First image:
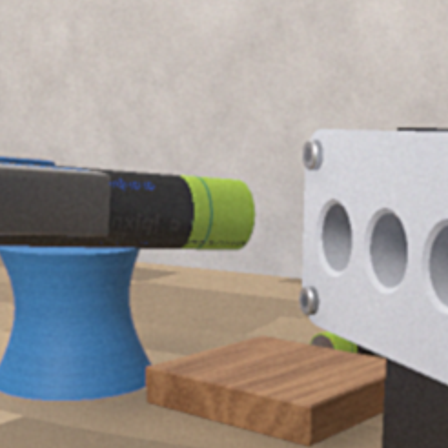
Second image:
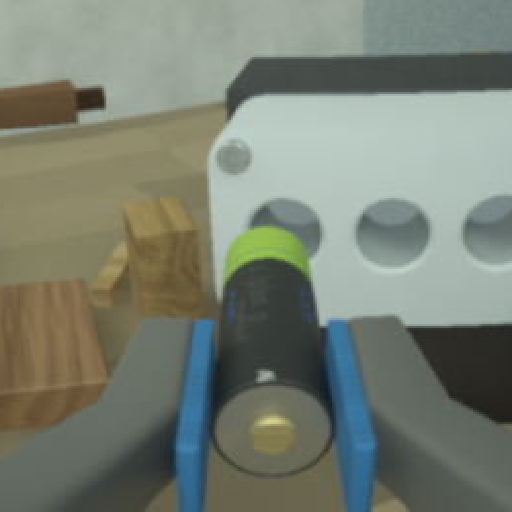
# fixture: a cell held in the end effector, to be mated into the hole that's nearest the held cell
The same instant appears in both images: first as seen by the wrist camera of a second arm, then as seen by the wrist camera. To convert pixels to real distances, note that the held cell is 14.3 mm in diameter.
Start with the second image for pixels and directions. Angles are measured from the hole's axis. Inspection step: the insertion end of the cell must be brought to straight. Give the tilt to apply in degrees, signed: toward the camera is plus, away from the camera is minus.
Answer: 7°

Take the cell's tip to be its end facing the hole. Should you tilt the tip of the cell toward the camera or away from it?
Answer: toward

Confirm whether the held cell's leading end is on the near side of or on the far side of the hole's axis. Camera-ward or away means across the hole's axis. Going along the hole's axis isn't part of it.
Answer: Near side

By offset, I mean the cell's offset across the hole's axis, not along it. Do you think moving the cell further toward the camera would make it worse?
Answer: Yes

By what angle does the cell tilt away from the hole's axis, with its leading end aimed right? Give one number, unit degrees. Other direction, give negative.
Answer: -8
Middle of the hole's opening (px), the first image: (333, 238)
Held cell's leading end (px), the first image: (237, 215)
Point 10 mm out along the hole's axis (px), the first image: (292, 239)
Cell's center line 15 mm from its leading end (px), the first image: (171, 212)
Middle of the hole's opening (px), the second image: (284, 236)
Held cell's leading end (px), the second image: (266, 264)
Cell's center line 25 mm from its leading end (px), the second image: (269, 331)
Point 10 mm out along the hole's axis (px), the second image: (277, 258)
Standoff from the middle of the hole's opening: 22 mm
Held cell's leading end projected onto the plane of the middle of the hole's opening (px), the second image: (283, 212)
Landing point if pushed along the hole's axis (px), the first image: (334, 213)
